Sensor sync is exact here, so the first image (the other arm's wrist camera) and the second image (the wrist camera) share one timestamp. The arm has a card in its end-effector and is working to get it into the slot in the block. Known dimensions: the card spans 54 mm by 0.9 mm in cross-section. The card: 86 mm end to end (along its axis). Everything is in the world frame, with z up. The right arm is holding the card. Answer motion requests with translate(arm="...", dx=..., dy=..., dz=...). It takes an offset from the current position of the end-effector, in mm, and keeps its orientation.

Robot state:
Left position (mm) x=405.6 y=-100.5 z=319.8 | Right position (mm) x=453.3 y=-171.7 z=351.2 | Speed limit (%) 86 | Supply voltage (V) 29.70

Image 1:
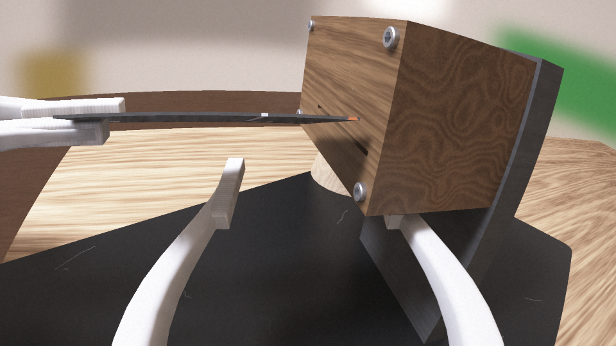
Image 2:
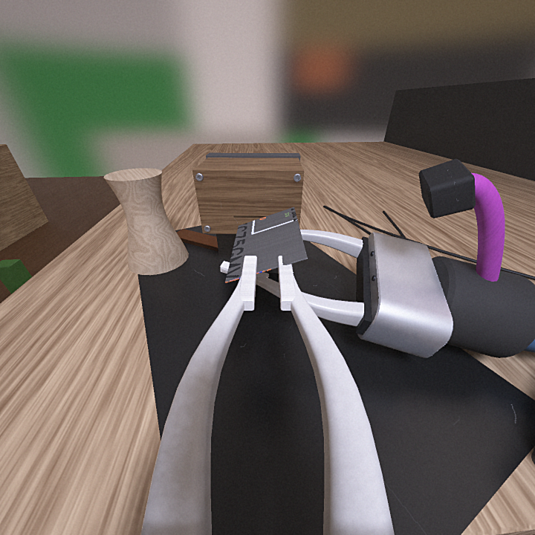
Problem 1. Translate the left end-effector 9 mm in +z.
translate(arm="left", dx=0.0, dy=0.0, dz=9.0)
